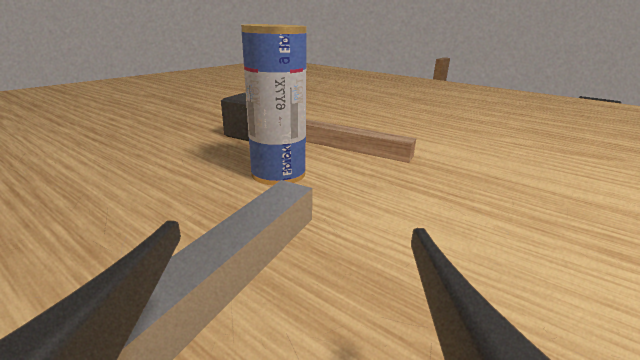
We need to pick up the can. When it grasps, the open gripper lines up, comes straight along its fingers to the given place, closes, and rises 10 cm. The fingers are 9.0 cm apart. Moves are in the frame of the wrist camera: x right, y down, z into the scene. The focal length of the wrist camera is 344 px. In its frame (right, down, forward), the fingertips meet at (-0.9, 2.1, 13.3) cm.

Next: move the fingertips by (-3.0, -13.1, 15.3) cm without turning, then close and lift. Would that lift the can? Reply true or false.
true
